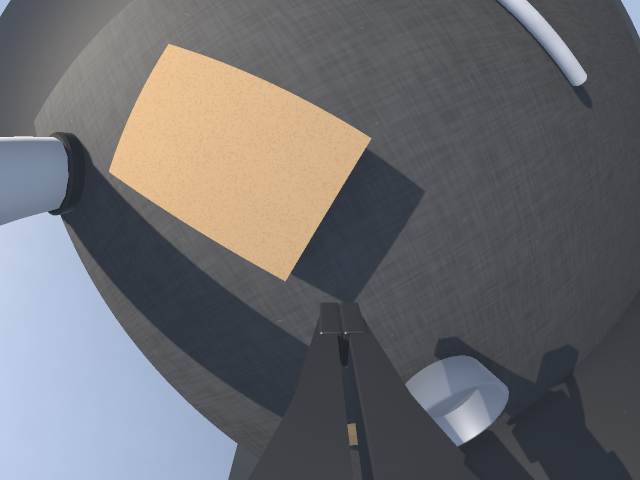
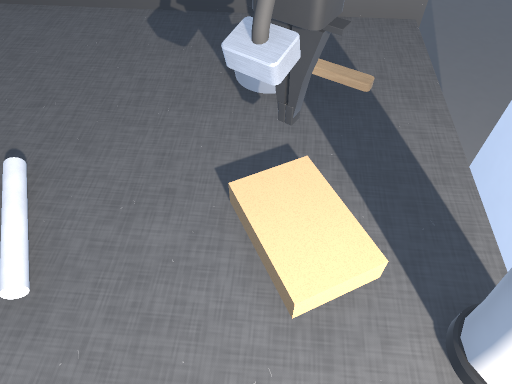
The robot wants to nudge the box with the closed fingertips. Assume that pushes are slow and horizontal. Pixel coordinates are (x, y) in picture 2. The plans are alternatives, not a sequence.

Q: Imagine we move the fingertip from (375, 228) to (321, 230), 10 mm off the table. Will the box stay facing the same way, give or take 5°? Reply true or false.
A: true

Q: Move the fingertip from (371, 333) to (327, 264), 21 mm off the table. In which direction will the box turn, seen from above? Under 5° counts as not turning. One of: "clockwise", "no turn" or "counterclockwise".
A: no turn

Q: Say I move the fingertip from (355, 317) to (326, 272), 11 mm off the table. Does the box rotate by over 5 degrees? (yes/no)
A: no

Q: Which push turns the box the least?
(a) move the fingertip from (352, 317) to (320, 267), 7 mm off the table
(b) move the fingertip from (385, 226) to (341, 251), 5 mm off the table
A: (a)

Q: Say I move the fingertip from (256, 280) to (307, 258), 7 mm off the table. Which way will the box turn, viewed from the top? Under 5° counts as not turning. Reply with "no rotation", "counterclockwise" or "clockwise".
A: counterclockwise

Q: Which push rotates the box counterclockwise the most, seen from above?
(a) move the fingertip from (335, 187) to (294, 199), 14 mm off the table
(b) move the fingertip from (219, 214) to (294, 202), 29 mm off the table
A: (a)
